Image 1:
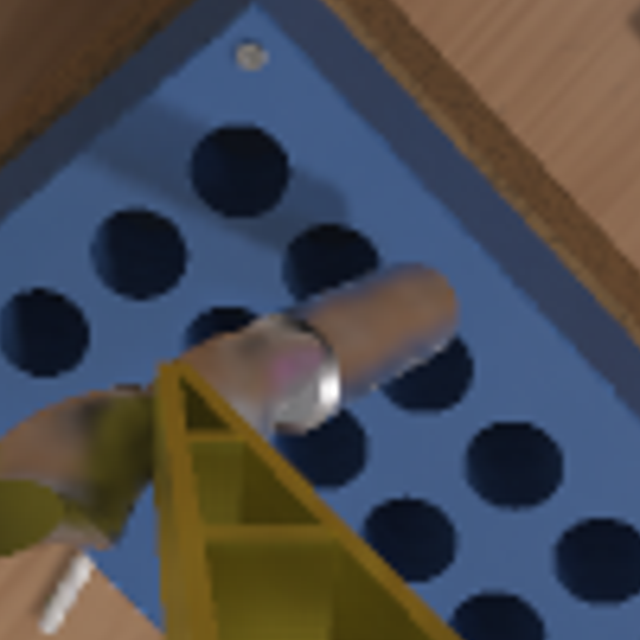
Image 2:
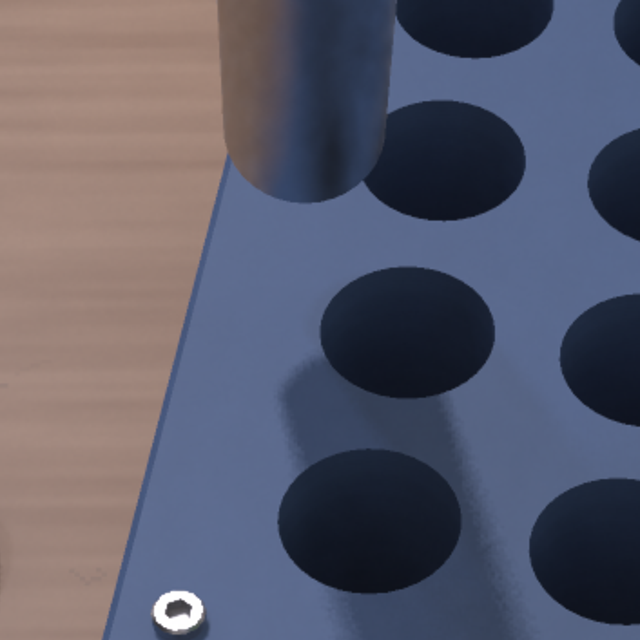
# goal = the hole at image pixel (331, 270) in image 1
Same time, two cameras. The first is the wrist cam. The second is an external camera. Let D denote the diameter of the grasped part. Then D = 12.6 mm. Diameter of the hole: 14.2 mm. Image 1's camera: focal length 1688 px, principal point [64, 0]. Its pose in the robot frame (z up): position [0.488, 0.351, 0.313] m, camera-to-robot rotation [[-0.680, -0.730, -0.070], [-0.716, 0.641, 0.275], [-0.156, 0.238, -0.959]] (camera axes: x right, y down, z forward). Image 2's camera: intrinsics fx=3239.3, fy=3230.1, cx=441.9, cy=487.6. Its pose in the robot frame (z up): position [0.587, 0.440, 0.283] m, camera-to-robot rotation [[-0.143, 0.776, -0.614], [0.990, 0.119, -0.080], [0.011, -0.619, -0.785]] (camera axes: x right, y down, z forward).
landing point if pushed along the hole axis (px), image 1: [409, 262]
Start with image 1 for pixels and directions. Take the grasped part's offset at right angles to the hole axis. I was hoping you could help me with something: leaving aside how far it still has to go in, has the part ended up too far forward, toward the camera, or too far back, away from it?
forward
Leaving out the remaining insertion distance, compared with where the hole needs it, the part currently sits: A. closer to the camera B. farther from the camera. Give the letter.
A
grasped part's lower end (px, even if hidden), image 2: [304, 132]
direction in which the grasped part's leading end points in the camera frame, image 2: [-0.05, 0.25, 0.97]
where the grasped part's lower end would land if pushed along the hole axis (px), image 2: [308, 264]
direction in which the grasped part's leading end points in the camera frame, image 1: [0.48, 0.01, 0.88]
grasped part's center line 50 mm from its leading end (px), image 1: [273, 379]
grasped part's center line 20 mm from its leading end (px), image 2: [306, 34]
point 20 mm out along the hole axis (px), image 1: [331, 330]
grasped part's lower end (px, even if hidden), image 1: [414, 307]
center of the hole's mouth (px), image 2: [407, 331]
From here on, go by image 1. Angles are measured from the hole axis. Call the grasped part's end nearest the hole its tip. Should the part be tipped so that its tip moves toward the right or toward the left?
Its tip should move toward the left.
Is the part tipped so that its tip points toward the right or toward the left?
Its tip points toward the right.
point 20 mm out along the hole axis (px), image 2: [408, 158]
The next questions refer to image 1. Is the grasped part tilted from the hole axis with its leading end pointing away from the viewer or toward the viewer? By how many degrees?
away, 15°
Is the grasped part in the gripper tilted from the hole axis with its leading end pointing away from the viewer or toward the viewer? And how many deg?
away, 15°
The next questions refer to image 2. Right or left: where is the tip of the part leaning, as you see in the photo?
left
